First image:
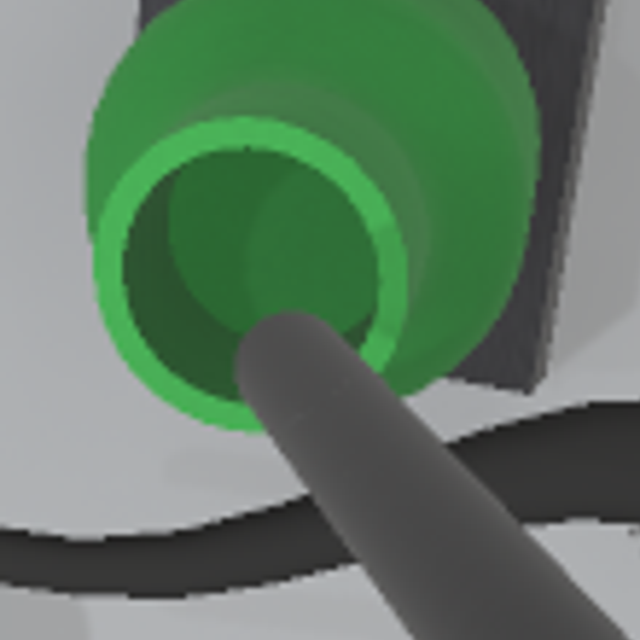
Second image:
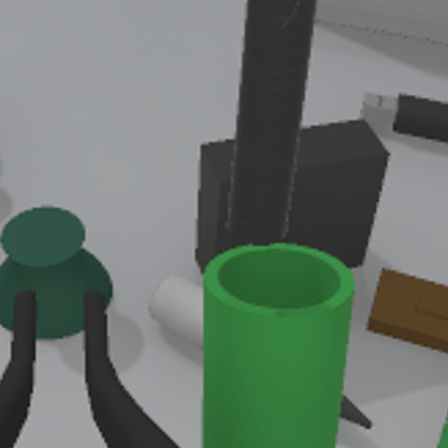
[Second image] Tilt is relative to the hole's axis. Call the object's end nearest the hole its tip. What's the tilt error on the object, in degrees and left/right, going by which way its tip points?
4° left
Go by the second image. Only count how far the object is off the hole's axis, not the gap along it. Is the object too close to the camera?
Yes.
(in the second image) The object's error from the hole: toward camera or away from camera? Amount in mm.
Toward camera, 4.7 mm.
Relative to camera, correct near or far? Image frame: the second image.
Far
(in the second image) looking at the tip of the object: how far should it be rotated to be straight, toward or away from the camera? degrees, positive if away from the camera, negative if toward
-10°
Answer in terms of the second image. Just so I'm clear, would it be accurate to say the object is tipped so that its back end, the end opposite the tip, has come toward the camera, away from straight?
Yes
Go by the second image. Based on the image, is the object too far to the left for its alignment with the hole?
Yes
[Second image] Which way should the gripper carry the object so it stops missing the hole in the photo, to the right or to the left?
It should carry it to the right.
